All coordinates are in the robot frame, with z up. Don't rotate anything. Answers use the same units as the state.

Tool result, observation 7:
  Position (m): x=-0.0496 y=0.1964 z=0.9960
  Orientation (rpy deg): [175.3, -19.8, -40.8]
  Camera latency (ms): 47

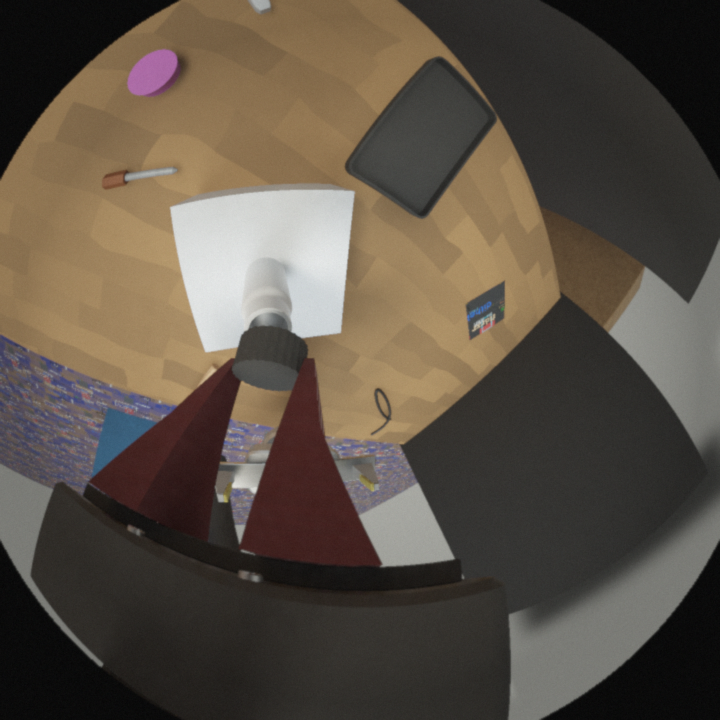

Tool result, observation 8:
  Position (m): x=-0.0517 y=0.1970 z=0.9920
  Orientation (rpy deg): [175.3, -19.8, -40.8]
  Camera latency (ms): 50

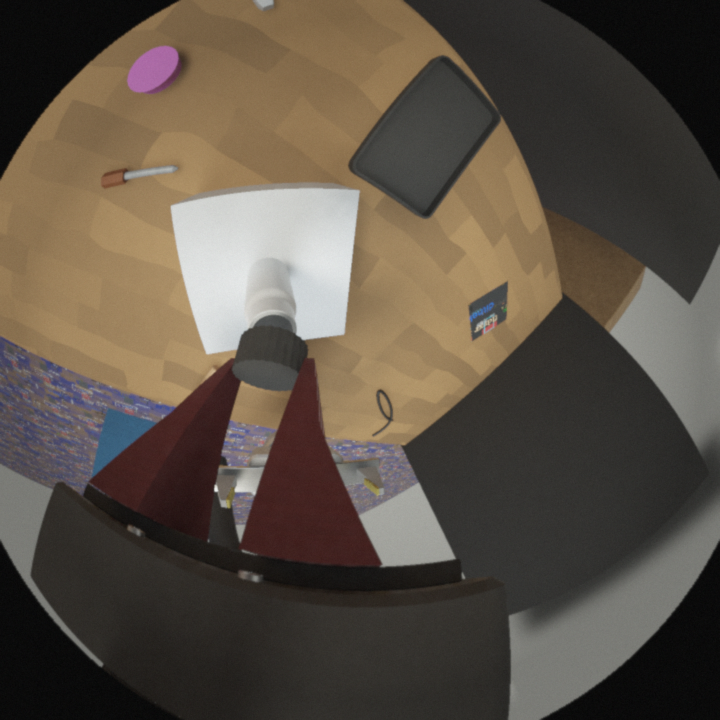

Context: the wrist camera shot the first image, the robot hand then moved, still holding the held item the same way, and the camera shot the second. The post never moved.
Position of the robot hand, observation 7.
x=-0.0496 y=0.1964 z=0.9960
